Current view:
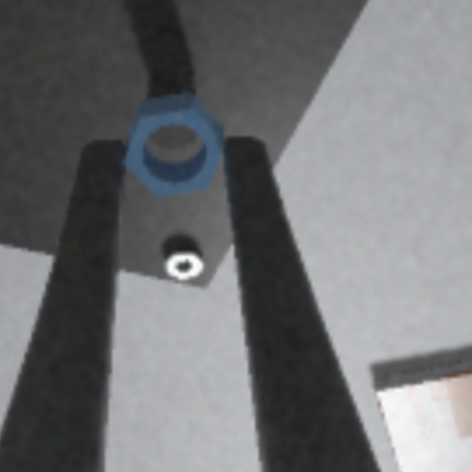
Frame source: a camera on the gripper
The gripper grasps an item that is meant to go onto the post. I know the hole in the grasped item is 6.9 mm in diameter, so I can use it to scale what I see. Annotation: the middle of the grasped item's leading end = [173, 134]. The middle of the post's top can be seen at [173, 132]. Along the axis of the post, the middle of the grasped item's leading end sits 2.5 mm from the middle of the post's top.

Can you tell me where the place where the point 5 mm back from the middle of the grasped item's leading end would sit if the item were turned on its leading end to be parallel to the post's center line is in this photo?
[174, 165]
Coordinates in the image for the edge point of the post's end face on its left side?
[148, 132]
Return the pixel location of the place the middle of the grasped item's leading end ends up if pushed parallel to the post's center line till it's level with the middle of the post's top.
[173, 120]
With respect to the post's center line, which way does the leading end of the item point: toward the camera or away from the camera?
Away
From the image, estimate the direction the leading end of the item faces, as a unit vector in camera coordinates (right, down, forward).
[-0.01, -0.40, 0.92]
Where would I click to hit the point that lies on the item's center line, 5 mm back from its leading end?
[174, 153]
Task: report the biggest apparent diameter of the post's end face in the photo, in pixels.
51
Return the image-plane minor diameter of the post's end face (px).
38
